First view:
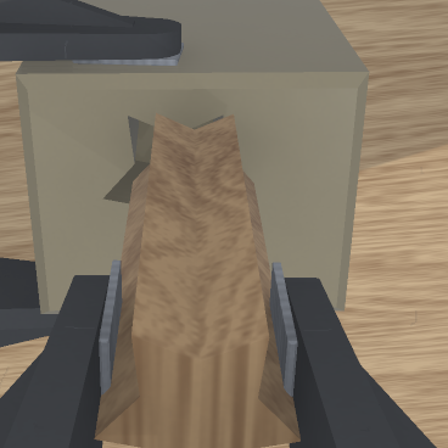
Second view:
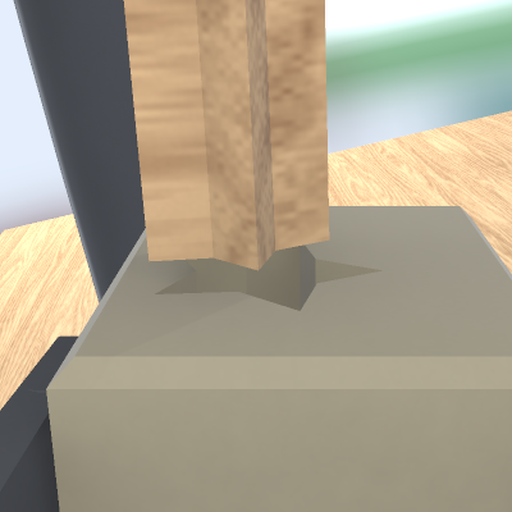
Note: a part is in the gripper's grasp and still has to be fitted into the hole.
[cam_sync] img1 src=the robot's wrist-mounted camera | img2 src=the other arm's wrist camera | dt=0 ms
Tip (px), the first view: [193, 163]
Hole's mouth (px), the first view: [176, 176]
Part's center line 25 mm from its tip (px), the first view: [195, 227]
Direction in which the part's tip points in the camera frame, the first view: [-0.01, -0.46, 0.89]
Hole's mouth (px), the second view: [262, 270]
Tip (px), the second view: [234, 242]
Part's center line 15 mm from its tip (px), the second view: [226, 108]
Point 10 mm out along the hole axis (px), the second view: [261, 182]
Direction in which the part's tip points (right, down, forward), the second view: [0.03, 0.93, 0.36]
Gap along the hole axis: 2.4 mm
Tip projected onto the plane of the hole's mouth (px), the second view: [235, 262]
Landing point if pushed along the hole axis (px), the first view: [193, 158]

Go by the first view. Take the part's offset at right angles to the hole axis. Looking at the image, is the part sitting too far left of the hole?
No

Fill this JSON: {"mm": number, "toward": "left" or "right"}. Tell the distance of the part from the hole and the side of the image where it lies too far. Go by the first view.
{"mm": 3.0, "toward": "right"}

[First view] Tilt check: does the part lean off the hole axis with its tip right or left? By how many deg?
1° right

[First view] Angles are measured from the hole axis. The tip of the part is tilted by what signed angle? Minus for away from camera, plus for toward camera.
-2°

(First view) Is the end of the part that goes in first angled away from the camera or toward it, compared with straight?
away

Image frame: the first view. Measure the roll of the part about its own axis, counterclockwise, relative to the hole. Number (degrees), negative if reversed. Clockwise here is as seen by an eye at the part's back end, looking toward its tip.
-1

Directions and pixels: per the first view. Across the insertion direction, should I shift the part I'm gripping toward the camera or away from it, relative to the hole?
I should shift it away from the camera.

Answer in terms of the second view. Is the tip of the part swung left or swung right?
It's swung right.

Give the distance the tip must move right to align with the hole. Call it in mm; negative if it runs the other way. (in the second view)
3.1
